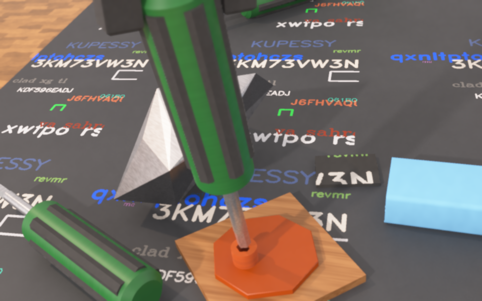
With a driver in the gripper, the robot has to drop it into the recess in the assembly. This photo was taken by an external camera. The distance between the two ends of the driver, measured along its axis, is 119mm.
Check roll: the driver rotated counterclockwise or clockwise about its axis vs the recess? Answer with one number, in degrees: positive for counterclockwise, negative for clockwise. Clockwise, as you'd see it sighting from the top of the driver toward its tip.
0.0
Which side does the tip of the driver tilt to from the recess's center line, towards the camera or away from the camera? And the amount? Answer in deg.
away, 6.4°
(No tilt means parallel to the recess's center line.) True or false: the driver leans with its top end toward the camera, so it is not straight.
True
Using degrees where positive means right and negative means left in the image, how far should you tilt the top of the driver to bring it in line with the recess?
4.7°
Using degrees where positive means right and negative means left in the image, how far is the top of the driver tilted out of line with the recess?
-4.7°
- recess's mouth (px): (243, 246)
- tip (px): (244, 243)
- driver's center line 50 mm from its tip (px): (220, 158)
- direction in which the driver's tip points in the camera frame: [0.17, 0.71, 0.68]
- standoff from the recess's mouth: 3 mm
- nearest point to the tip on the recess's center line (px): (243, 242)
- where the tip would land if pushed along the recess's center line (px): (245, 247)
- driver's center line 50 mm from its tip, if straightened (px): (230, 146)
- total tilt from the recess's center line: 8.0°
